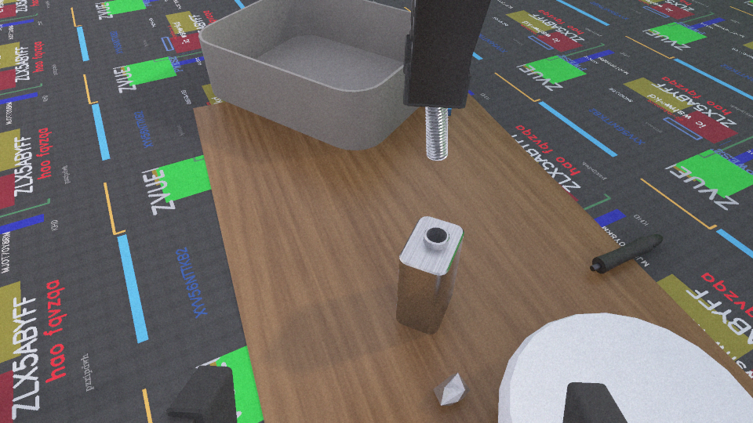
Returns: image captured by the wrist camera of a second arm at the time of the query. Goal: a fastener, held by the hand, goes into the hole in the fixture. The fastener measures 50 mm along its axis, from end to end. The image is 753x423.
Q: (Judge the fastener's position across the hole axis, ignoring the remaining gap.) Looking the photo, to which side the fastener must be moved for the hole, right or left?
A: Right
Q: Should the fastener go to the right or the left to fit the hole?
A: It should go to the right.
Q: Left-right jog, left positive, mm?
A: -4.8 mm
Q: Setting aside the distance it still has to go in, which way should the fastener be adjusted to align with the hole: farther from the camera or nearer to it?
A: Farther
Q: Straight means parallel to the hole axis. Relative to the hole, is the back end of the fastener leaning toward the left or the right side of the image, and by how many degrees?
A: Toward the left side, 6 degrees
